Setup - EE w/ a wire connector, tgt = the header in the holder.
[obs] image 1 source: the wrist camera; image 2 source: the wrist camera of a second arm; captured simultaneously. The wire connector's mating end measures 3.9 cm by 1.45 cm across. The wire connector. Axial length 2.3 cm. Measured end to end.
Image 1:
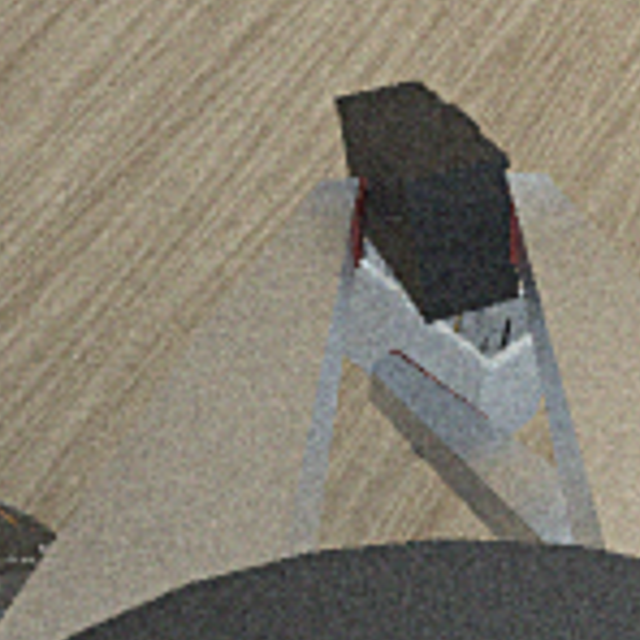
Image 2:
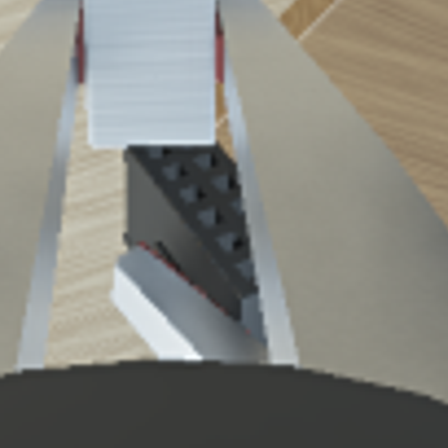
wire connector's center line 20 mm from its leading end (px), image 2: [215, 291]
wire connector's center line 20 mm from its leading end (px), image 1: [414, 141]
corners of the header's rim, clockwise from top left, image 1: [329, 230], [390, 198], [549, 317], [489, 359]
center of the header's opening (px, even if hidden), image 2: [150, 101]
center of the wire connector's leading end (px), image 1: [431, 257]
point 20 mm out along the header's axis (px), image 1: [449, 183]
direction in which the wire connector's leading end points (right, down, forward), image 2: [-0.02, -0.87, -0.50]
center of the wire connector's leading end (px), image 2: [218, 199]
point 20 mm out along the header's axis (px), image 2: [153, 218]
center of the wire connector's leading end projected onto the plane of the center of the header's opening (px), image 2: [216, 113]

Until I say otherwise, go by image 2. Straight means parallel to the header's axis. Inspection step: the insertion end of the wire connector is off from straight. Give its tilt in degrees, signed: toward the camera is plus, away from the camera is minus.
20°

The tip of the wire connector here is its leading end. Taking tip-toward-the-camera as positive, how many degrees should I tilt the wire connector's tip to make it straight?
-20 degrees
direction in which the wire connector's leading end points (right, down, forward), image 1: [0.13, 0.93, 0.34]
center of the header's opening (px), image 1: [435, 272]

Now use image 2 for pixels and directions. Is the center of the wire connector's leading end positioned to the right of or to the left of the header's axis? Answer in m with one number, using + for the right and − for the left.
+0.010

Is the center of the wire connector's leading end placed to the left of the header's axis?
no
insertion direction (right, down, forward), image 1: [-0.10, 0.81, 0.57]
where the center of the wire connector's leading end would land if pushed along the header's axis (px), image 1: [421, 320]

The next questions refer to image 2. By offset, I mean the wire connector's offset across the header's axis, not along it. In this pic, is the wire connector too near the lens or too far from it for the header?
Too near

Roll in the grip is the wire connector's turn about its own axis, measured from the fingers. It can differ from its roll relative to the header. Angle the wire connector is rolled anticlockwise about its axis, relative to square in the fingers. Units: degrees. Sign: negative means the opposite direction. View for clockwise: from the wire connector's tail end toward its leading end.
+18

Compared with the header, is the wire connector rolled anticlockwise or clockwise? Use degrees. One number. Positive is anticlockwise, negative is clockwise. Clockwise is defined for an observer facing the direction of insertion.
-26
